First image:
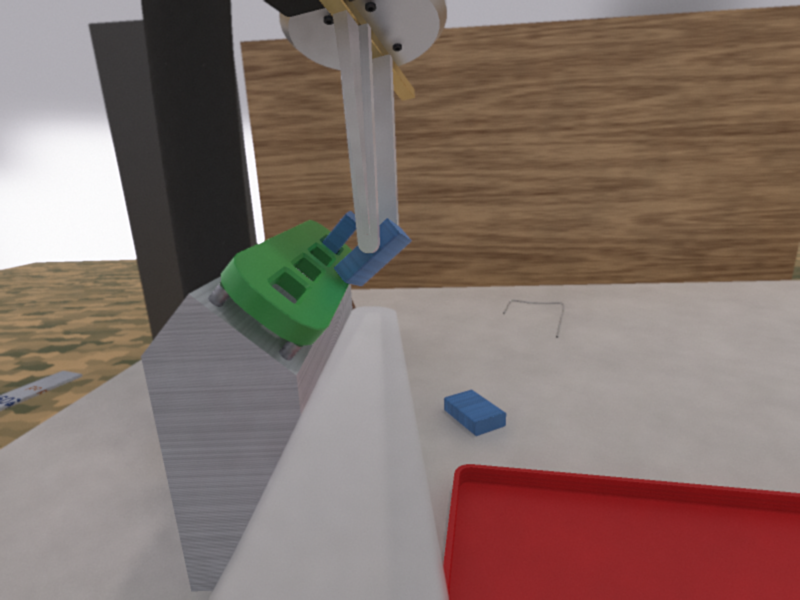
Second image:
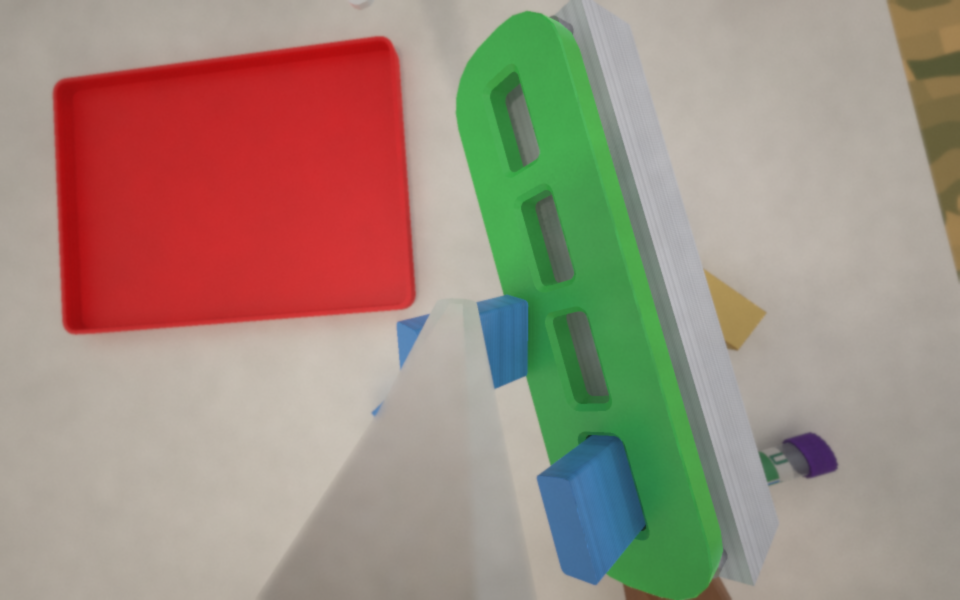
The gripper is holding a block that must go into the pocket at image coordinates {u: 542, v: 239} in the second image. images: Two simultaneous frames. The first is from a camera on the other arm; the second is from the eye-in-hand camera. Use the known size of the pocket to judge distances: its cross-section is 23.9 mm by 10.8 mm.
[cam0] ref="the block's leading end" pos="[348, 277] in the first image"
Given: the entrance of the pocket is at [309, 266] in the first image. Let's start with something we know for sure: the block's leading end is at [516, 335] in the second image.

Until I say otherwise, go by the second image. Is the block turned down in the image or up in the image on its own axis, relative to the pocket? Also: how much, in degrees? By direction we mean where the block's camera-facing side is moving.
down, 24 degrees
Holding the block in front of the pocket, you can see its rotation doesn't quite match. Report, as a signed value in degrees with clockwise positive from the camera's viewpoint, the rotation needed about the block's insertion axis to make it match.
-24 degrees
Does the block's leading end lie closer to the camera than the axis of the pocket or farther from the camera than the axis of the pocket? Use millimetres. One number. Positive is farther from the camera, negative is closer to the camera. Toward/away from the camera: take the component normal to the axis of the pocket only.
15.4
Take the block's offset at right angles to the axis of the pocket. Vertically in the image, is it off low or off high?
Low
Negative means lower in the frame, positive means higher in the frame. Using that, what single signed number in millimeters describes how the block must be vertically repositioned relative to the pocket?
+23.8 mm
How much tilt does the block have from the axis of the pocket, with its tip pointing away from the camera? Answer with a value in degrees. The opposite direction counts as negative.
-7
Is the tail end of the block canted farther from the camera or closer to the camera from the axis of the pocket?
farther
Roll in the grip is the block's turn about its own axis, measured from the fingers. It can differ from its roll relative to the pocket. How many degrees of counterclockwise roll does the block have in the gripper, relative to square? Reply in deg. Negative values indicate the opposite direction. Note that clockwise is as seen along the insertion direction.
-1
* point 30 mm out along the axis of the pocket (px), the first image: [353, 213]
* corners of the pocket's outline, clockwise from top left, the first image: [292, 264], [305, 254], [324, 269], [313, 281]
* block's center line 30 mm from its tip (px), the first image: [393, 235]
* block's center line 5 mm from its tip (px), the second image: [502, 339]
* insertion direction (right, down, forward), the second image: [0.72, -0.16, 0.68]
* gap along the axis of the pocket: 1.7 mm
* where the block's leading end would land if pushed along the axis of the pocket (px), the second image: [519, 334]
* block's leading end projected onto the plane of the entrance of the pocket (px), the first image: [346, 279]
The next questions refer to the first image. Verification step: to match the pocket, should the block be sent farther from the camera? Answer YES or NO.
NO
